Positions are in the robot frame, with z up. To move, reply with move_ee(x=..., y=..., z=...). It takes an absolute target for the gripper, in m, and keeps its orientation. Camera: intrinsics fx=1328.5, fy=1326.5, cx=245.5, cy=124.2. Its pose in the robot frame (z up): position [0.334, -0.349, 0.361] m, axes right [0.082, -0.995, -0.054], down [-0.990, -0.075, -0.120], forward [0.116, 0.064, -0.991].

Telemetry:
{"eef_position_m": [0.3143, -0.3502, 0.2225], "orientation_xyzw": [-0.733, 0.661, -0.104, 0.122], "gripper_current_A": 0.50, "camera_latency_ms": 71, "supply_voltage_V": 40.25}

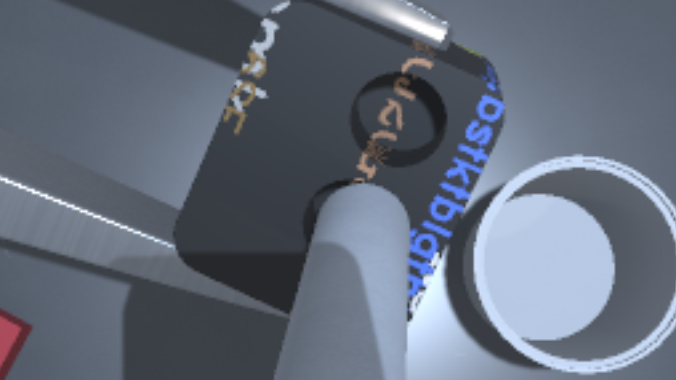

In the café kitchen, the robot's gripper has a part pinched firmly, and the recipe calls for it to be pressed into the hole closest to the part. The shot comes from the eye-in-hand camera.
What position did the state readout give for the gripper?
[0.3143, -0.3502, 0.2225]
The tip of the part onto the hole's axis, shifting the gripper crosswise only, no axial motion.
move_ee(x=0.3142, y=-0.3478, z=0.2223)
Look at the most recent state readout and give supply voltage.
40.25 V
